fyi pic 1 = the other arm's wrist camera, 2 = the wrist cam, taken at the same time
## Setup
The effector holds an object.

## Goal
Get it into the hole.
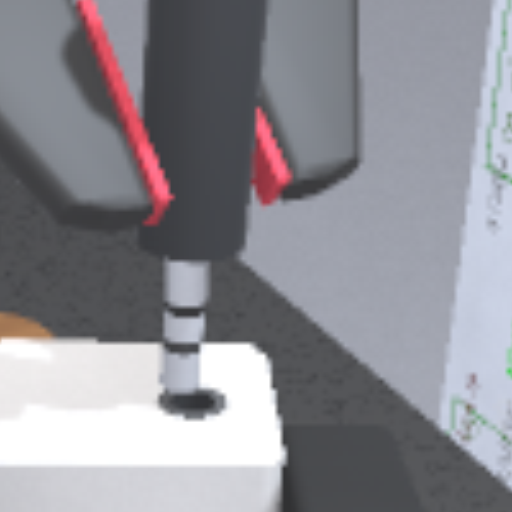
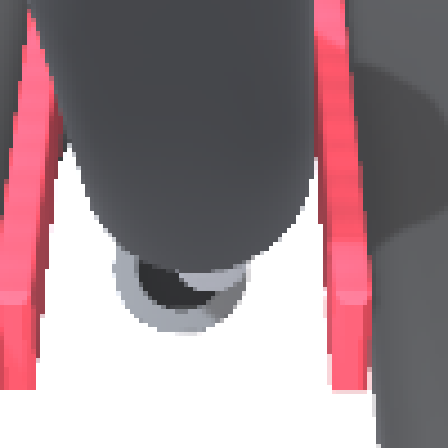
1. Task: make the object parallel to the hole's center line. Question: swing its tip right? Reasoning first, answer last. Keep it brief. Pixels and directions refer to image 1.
Tip at (178, 388)
30 mm back along its center line: (203, 52)
If it were straight, that would be at (189, 53)
The difference has a component of 14.4 px right
At about 12.75 px/mm, that's 14.4 / 12.75 = 1.1 mm
Its upper end leans asin(1.1 / 30) = 2° that way, so its tip points left
=> Yes
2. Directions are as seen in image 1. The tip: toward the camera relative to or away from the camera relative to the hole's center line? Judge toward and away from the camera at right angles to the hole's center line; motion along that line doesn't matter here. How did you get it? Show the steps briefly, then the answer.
Image 1: tip at (178, 388), hole at (192, 401)
Image 2: tip at (212, 258), hole at (181, 268)
Let g be the gap along the axis, d the offset away from image 1's camera, and s the offset to the right in image 1
s ≈ -1.3 mm
In image 1 it looks 1.1 mm out along the axis: 0.87 g + 0.49 d = 1.1
In image 2 it looks 0.4 mm out along the axis: 0.27 g - 0.83 d + 0.49 s = 0.4
Solving: g = 1.7 mm, d = -0.7 mm
=> Toward
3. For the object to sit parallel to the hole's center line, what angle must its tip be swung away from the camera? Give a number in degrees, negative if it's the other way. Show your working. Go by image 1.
Tip at (178, 388)
30 mm back along its center line: (203, 52)
If it were straight, that would be at (189, 53)
The difference has a component of 1.8 px away from the camera
At about 3.49 px/mm, that's 1.8 / 3.49 = 0.5 mm
Its upper end leans asin(0.5 / 30) = 1° that way, so its tip points toward the camera
=> 1
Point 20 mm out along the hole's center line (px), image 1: (200, 190)
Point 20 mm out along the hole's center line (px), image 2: (174, 125)
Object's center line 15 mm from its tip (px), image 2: (196, 152)
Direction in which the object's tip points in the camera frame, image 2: [0.05, 0.38, 0.92]
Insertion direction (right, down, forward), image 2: [0.01, 0.38, 0.92]
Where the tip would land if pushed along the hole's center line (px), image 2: (212, 268)
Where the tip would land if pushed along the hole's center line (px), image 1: (178, 404)
